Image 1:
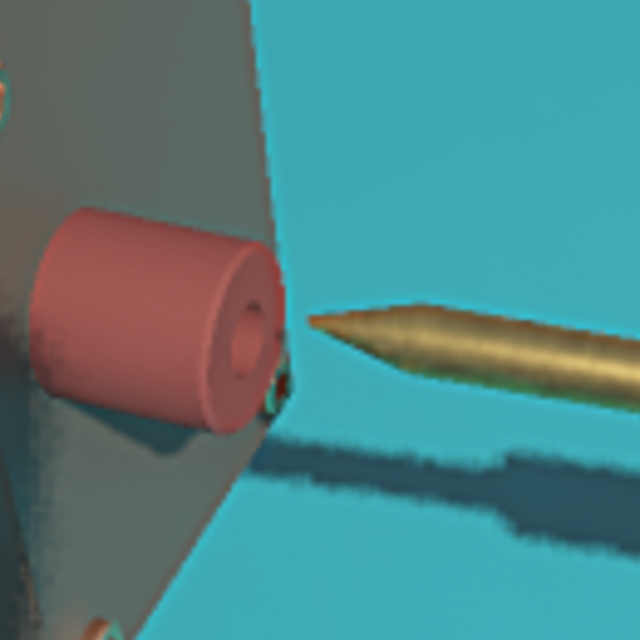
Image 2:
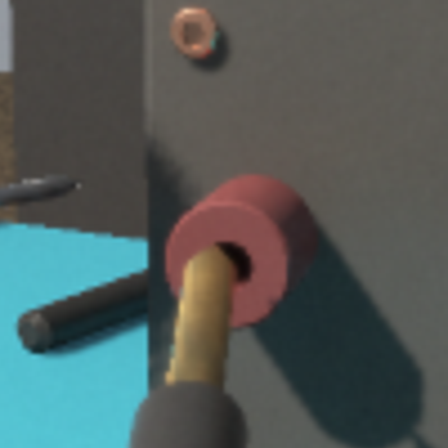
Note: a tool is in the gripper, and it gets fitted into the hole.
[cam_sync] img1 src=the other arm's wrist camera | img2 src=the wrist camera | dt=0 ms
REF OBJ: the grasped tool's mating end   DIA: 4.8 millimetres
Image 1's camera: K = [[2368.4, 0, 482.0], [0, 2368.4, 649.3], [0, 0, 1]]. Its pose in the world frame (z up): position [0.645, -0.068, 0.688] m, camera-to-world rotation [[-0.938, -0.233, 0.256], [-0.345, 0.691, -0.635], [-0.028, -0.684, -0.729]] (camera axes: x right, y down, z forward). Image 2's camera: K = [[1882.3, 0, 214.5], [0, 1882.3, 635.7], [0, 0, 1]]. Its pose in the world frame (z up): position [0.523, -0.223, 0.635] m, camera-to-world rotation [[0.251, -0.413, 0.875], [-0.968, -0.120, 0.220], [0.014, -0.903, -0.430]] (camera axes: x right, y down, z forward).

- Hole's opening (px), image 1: (247, 341)
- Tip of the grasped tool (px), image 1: (308, 320)
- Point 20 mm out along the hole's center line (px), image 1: (528, 402)
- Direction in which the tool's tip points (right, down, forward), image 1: [-0.99, -0.17, 0.03]
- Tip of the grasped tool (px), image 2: (214, 247)
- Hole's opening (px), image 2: (227, 266)
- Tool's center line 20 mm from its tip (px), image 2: (203, 329)
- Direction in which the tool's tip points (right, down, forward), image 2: [0.05, -0.54, 0.84]
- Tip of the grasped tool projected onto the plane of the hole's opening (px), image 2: (225, 236)
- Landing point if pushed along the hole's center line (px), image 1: (241, 306)
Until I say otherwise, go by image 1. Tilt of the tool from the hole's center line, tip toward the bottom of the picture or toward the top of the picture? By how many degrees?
3 deg down
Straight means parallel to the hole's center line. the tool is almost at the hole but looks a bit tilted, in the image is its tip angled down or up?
its tip is angled down.
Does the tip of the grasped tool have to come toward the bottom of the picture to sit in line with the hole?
Yes
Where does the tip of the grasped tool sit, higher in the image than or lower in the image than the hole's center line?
Higher
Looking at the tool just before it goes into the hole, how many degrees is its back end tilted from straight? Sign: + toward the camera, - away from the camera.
-14°
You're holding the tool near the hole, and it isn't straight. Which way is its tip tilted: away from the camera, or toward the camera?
toward
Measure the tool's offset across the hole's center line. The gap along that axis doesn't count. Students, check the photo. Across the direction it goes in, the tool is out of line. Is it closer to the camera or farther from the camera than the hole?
Closer
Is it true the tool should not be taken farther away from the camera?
No
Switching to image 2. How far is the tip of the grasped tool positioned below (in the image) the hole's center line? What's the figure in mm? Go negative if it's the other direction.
-3
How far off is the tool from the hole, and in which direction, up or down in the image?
3 mm up
